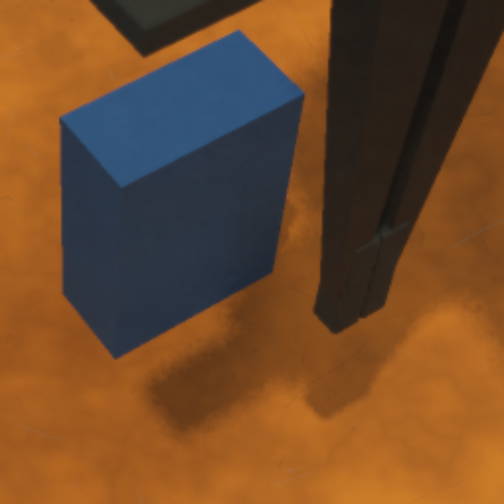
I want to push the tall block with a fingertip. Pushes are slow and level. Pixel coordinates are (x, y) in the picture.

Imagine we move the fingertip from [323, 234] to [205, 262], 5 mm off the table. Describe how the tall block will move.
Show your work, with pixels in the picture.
In the picture, it goes mostly left.
The center of mass is at [174, 201]. Projected to the push's height, it's at [168, 271].
The push's line passes through the center of mass.
Pushing left, through the center of mass, slides it with almost no turn.
Answer: It slides along with almost no turn.
